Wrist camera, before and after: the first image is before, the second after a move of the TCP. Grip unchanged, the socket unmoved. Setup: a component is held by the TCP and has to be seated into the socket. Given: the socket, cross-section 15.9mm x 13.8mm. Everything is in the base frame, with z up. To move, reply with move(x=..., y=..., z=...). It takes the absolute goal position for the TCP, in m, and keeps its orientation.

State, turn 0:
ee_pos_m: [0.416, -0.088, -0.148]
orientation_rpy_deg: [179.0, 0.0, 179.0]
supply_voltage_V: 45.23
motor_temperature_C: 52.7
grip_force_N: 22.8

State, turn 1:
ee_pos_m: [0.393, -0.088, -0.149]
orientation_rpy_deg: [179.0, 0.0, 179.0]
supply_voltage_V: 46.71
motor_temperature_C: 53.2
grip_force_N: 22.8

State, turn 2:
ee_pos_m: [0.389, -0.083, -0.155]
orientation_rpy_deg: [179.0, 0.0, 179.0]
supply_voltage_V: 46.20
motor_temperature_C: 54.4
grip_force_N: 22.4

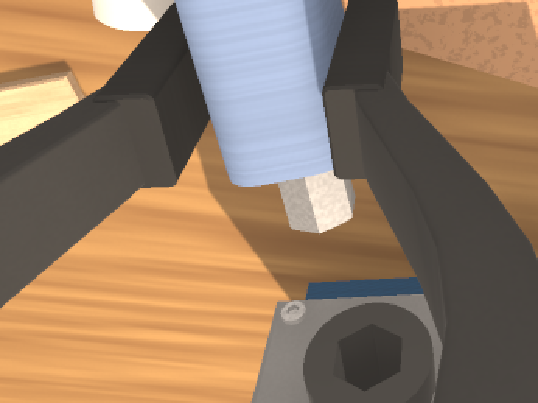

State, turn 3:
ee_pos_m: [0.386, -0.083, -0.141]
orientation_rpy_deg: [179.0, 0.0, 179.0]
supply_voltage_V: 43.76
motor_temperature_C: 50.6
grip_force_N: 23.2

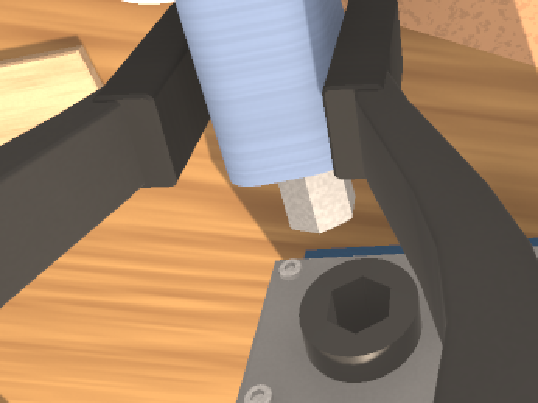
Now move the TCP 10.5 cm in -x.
move(x=0.281, y=-0.083, z=-0.141)
